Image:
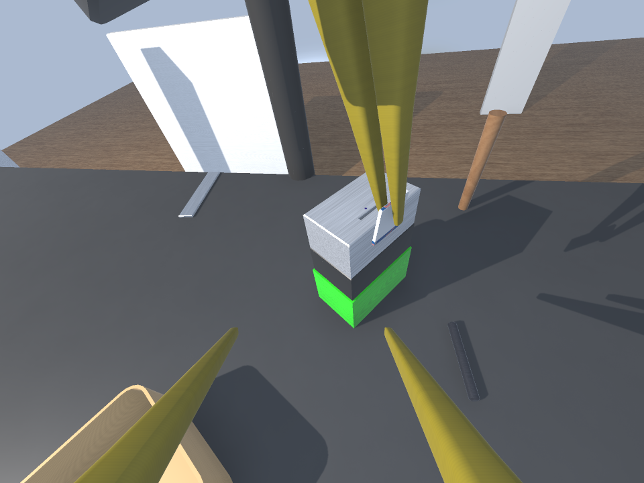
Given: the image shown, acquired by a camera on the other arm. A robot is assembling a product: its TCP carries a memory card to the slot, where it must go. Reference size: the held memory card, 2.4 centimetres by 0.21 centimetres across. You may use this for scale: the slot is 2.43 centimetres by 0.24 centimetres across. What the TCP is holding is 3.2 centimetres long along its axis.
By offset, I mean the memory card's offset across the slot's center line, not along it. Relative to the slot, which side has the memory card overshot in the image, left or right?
Right

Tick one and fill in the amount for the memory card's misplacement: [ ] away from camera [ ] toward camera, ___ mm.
Toward camera, 40.6 mm

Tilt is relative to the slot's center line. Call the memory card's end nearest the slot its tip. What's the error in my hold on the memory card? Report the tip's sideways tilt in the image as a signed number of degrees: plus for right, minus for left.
-6°

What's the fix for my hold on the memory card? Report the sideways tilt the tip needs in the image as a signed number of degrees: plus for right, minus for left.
6°

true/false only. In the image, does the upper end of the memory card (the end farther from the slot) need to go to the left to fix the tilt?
true

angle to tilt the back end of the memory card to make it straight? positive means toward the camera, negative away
-5°

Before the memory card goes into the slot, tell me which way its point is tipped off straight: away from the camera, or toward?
Away
